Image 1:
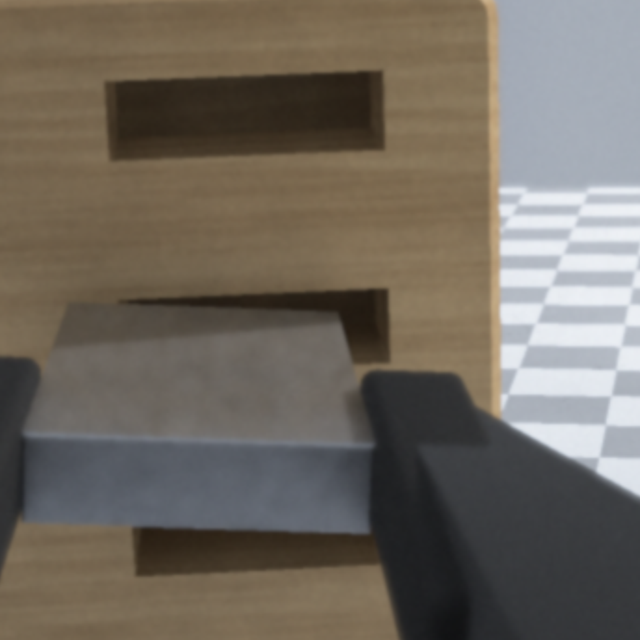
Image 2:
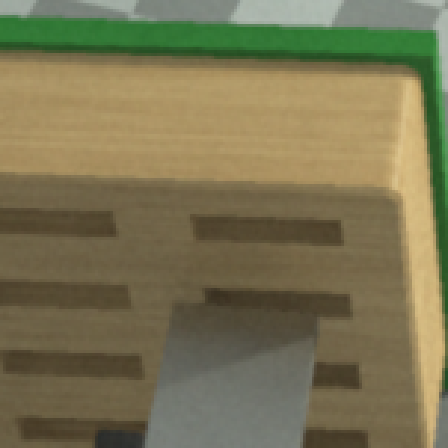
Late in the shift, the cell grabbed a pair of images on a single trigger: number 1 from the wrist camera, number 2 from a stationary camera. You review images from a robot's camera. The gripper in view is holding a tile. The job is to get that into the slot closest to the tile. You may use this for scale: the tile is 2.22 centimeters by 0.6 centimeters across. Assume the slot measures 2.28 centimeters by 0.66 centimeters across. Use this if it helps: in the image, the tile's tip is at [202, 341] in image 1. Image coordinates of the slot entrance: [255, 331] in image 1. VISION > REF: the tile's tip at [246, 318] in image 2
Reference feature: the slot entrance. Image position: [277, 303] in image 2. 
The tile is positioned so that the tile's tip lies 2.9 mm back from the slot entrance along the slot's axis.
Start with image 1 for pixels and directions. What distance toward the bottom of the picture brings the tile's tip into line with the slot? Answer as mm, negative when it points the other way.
-0.1
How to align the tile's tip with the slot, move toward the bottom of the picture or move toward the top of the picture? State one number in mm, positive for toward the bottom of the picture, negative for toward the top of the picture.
-0.1
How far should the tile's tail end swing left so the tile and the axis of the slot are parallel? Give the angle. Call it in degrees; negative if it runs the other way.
0
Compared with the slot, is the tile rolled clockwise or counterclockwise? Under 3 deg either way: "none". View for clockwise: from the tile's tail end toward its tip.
clockwise
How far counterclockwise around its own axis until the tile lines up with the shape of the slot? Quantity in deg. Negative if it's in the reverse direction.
5
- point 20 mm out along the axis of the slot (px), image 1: [260, 394]
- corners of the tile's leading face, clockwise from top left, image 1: [68, 301], [337, 311], [333, 380], [67, 371]
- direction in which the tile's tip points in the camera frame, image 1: [-0.05, -0.25, 0.97]
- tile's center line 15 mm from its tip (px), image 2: [231, 401]
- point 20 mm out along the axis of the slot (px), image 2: [259, 414]
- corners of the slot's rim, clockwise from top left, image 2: [202, 287], [350, 293], [353, 319], [206, 313]
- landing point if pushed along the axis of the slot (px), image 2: [249, 302]
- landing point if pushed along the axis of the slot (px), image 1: [202, 333]
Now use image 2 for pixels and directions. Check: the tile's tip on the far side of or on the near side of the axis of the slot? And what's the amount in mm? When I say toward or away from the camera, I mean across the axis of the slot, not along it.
0.8 mm to the far side
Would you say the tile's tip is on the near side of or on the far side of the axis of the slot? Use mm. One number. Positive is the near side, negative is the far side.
-0.8
